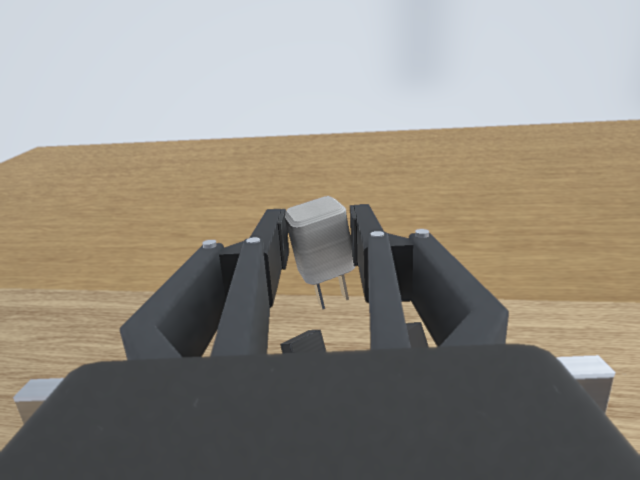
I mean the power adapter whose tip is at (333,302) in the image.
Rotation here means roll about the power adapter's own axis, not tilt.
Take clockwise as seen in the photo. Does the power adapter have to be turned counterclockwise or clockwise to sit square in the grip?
Clockwise

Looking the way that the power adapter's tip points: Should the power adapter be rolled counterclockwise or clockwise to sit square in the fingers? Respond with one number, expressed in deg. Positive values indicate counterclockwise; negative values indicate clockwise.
-20

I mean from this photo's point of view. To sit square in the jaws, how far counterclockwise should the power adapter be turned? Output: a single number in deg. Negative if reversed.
-20

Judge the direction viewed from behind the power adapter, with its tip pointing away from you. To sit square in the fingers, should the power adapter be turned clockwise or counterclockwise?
Clockwise
